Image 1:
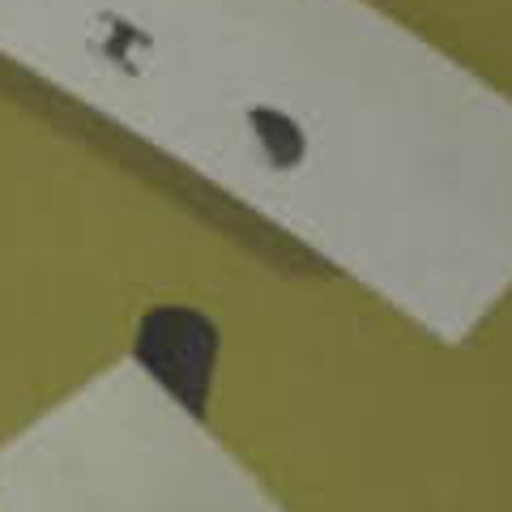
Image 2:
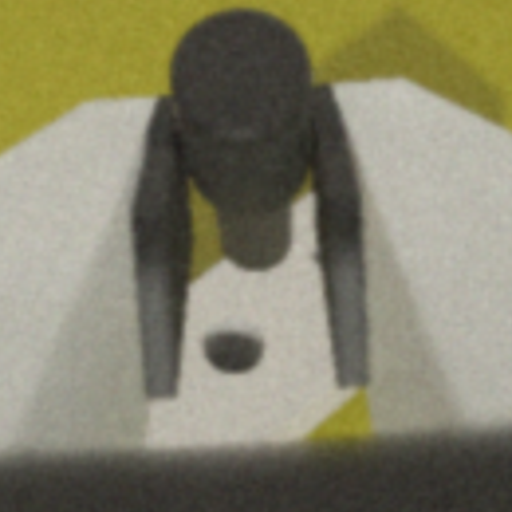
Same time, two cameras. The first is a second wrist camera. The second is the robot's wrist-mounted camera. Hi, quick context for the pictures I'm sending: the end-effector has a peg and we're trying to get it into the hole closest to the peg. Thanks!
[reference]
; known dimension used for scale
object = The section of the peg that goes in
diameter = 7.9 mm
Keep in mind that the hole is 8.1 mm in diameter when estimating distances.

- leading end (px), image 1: (180, 329)
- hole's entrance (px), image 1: (270, 139)
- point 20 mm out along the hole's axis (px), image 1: (209, 248)
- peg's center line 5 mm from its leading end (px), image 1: (171, 368)
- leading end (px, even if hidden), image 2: (256, 239)
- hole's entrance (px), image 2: (233, 345)
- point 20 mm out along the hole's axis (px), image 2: (249, 276)
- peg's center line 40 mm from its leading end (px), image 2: (242, 91)
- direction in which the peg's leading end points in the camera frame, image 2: [0.14, 0.49, 0.86]
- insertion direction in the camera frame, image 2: [-0.01, 0.63, 0.77]
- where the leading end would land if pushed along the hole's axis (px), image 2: (229, 356)
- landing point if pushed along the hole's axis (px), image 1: (284, 141)

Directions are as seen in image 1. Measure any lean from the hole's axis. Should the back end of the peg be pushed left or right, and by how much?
Left, 13°

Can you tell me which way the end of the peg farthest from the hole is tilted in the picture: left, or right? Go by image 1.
Right
